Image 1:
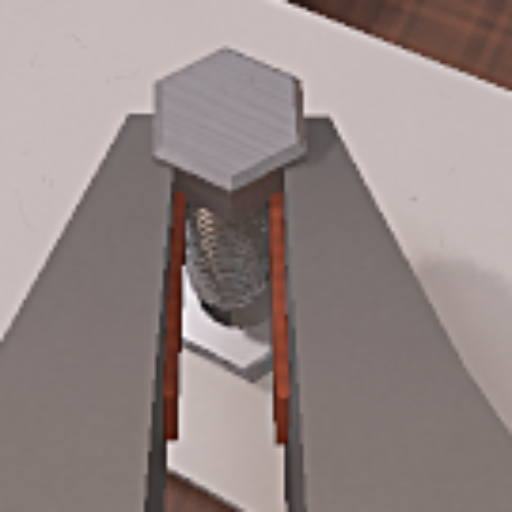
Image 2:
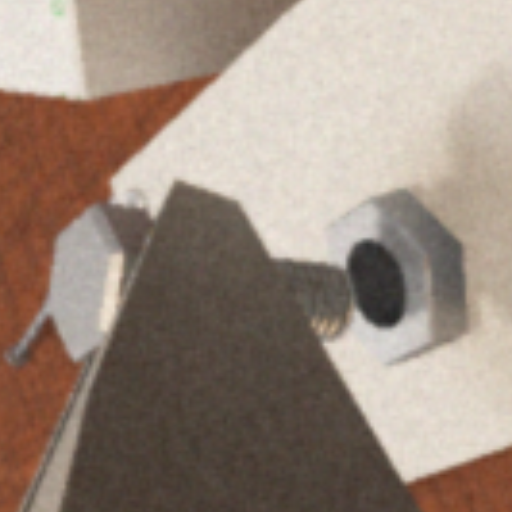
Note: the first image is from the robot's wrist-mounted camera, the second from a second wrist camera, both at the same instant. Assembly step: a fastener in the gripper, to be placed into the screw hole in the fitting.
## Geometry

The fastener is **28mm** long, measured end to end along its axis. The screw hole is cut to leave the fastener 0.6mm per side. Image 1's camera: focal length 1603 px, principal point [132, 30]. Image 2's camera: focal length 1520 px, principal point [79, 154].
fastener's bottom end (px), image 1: [227, 273]
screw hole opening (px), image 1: [241, 283]
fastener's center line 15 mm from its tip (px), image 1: [228, 192]
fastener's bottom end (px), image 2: [332, 303]
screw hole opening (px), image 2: [375, 284]
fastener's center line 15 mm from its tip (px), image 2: [200, 291]
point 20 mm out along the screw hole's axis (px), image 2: [208, 334]
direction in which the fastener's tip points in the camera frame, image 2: [0.89, 0.11, 0.44]
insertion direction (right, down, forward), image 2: [0.87, -0.19, 0.46]
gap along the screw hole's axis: 0.58 cm
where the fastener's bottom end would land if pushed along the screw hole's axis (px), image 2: [379, 289]
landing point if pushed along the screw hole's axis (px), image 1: [240, 290]
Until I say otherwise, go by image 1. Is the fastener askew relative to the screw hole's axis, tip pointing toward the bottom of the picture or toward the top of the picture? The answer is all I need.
down
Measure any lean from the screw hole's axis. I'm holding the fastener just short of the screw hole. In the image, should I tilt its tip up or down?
Up
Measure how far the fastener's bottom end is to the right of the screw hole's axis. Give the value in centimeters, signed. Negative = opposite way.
-0.01
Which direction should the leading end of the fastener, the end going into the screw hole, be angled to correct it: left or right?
right
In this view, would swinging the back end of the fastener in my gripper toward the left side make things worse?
No
